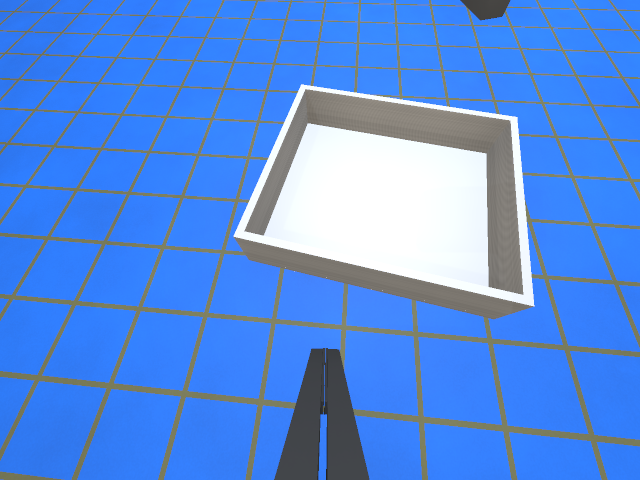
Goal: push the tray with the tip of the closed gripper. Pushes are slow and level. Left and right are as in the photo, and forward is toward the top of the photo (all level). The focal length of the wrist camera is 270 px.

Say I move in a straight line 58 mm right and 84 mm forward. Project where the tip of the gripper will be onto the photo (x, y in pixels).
(419, 202)

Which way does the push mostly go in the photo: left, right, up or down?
up

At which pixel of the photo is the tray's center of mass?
(383, 192)

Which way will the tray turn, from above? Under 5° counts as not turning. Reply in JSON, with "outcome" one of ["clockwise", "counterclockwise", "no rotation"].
{"outcome": "counterclockwise"}

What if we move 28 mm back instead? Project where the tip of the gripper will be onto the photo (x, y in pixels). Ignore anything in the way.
(325, 424)
